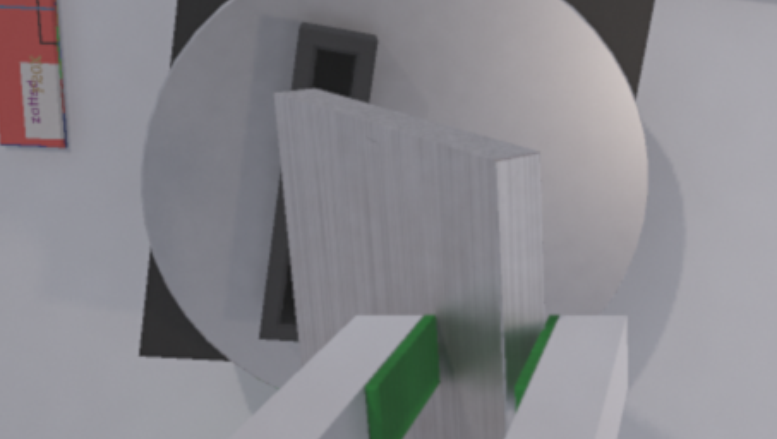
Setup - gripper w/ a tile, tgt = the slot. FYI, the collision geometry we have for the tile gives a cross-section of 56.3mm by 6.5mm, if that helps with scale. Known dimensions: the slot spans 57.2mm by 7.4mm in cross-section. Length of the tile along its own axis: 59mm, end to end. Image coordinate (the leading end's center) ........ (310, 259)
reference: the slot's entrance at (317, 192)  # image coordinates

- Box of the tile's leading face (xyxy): [273, 88, 342, 420]
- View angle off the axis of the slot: 13 degrees

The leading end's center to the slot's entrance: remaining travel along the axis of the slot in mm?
Can't tell exactly when looking along the axis: roughly 31 to 54 mm. A look from the side would settle it.
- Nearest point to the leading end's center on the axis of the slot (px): (311, 248)
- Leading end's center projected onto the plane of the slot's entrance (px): (316, 202)

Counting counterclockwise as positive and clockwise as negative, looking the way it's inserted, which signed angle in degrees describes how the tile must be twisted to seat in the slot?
-12°

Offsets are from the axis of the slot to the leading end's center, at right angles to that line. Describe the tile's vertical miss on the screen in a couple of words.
Too far down
